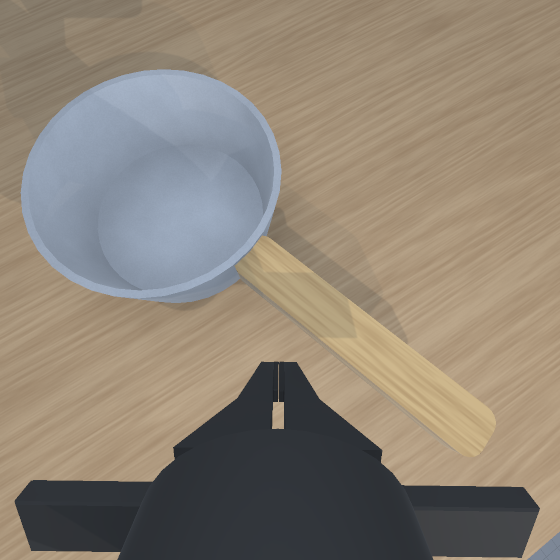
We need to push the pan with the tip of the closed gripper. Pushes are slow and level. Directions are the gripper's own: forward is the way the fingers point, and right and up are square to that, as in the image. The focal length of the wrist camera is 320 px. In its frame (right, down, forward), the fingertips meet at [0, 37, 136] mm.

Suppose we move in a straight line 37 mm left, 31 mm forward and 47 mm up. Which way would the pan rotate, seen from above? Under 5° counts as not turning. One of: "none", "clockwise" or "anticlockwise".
none
